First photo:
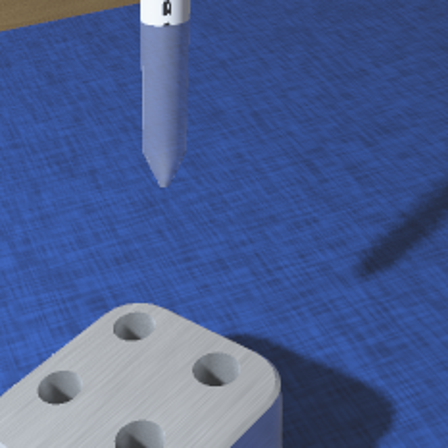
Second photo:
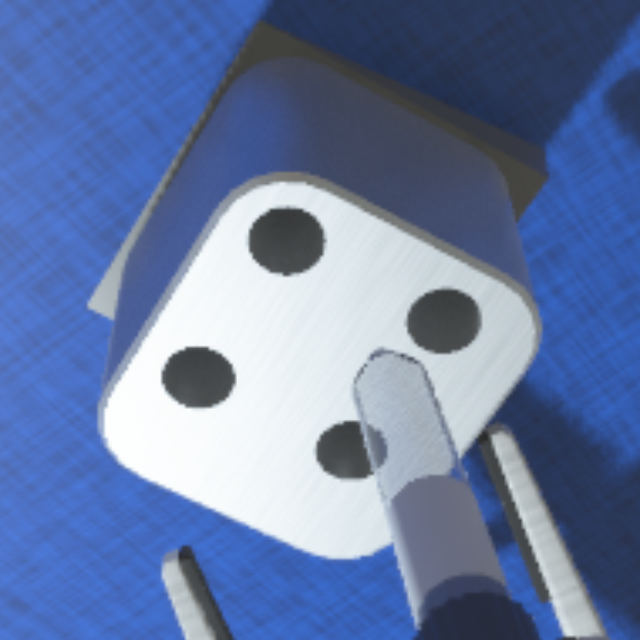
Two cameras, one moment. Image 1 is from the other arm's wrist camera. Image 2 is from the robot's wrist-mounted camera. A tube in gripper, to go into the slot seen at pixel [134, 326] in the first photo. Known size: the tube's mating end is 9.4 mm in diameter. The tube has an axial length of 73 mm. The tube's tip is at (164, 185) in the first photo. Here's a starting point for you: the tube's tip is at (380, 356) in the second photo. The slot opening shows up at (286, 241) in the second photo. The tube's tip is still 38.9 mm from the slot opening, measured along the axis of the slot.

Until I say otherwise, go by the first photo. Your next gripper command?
Tilt the tube's back end 7° left and 2° closer to the camera, pivoting on its tip. Move the tube 12.4 mm left and 1.0 mm closer to the camera. Then guide it straight in.
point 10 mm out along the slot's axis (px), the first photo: (128, 296)
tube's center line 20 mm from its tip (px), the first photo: (164, 98)
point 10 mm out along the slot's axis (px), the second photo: (286, 275)
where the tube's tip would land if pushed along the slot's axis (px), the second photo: (368, 211)
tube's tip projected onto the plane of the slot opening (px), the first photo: (181, 316)
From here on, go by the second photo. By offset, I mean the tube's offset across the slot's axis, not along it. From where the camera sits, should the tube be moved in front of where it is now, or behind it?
behind
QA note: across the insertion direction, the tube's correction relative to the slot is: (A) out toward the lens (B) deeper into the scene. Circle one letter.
B
